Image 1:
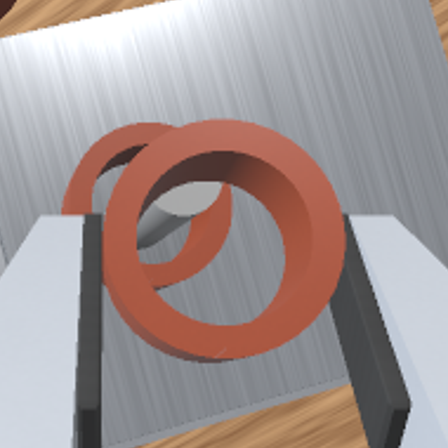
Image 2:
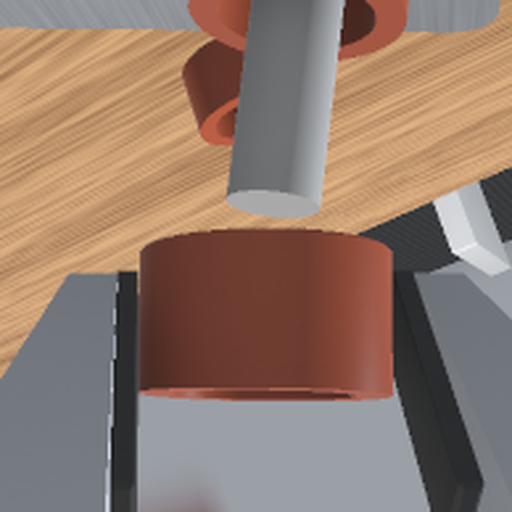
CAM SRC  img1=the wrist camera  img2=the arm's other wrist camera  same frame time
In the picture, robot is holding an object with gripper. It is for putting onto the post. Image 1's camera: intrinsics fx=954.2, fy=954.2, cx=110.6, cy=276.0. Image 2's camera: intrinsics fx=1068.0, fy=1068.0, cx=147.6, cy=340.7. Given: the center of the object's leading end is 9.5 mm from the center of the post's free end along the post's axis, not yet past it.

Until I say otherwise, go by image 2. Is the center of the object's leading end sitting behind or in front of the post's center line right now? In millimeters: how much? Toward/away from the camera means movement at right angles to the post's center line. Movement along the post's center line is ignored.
In front, 13.1 mm
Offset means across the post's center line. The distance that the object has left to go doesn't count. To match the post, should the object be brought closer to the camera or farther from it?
Farther
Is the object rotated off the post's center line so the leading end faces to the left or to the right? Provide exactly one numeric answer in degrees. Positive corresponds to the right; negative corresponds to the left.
-6
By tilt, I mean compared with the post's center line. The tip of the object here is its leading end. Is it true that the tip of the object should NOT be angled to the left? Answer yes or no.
yes
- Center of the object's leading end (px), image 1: (207, 256)
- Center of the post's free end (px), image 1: (182, 174)
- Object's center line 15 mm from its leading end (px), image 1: (223, 238)
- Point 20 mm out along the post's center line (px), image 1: (216, 143)
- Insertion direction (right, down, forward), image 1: [-0.13, 0.09, 0.99]
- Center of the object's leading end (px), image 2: (264, 253)
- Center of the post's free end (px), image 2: (272, 204)
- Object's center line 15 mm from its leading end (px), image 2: (263, 383)
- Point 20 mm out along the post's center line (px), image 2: (253, 358)
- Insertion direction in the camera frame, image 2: [0.13, -0.98, 0.13]
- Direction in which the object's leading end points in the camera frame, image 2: [0.02, -0.99, 0.10]
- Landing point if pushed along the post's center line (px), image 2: (274, 173)
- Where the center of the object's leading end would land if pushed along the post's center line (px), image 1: (192, 263)
